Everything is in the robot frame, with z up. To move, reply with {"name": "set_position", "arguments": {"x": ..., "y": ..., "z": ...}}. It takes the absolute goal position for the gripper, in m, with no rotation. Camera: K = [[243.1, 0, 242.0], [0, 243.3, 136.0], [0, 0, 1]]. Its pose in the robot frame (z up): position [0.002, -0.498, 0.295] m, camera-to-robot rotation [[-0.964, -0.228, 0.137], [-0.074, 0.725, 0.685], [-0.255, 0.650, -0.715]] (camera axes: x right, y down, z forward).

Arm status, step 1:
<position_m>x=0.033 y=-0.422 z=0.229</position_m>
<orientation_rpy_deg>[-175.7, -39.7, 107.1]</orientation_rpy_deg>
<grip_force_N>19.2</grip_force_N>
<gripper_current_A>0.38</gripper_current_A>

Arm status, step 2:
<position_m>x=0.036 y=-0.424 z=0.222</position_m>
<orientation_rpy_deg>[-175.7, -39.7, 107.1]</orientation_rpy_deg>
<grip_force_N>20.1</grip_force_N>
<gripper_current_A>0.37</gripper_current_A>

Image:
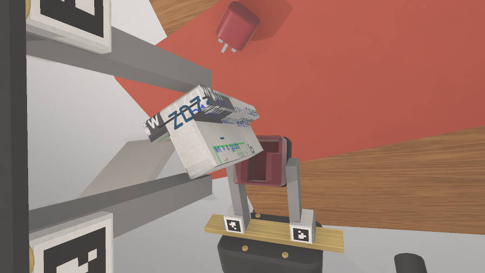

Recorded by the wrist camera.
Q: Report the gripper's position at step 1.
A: x=0.033 y=-0.422 z=0.229
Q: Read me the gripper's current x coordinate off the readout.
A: 0.036 m
